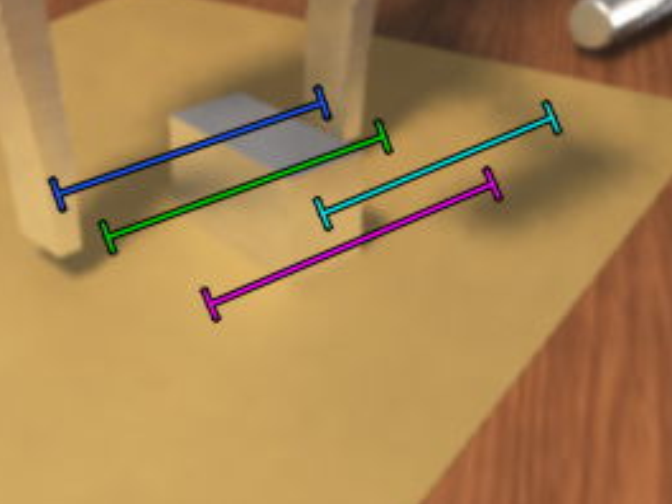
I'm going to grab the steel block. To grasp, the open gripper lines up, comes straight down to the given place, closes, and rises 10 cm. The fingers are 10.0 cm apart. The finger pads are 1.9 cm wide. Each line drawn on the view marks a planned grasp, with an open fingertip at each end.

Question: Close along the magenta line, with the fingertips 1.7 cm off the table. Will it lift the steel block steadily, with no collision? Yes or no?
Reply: No
